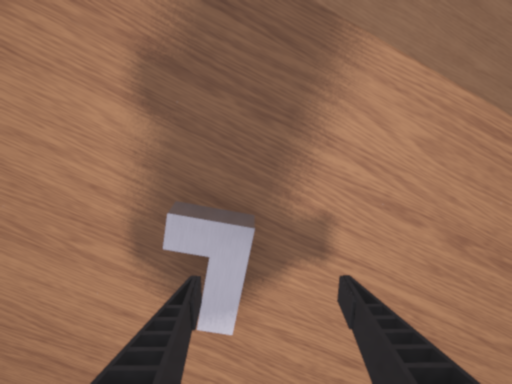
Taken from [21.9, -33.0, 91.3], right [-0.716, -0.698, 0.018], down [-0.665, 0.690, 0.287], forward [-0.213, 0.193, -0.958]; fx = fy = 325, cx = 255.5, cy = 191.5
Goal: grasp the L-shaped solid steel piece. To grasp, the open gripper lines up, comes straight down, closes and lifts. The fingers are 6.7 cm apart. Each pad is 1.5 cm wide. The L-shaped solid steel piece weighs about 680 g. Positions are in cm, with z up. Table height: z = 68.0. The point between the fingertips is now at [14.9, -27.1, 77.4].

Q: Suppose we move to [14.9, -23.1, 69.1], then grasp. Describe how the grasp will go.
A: It's held firmly, and lifts cleanly.

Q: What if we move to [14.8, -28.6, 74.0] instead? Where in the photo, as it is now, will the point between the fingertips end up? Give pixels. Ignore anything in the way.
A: [285, 239]

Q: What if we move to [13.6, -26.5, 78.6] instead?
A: [280, 327]
